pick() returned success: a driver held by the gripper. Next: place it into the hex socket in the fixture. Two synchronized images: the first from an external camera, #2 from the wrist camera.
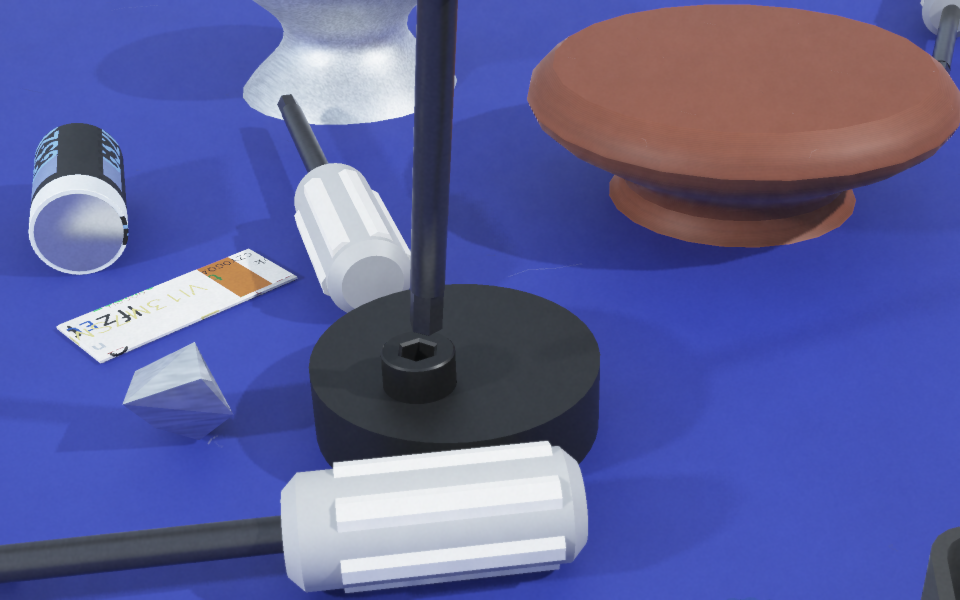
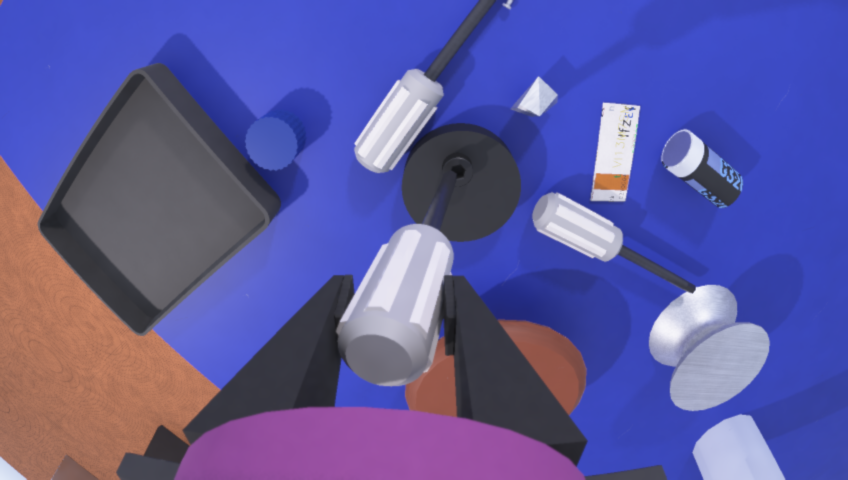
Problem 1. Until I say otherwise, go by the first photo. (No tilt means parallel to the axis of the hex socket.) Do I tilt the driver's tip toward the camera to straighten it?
Yes.
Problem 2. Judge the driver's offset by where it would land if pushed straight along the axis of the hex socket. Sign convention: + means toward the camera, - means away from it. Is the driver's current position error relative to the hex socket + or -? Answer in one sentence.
The error is +.
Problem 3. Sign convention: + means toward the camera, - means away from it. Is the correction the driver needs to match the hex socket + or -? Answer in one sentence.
The correction is -.
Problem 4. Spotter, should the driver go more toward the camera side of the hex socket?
No
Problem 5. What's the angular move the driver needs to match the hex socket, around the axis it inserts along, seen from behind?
14 degrees clockwise
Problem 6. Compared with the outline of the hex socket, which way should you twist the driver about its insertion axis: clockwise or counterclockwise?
Twist it clockwise.
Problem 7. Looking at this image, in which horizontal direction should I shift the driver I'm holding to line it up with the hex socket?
To the left.
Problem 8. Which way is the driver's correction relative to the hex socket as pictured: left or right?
Left
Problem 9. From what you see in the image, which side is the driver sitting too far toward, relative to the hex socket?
The right
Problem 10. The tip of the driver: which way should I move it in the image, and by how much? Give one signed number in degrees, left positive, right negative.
-4°
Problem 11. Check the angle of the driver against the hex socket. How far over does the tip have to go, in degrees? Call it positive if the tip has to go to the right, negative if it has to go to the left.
+4°
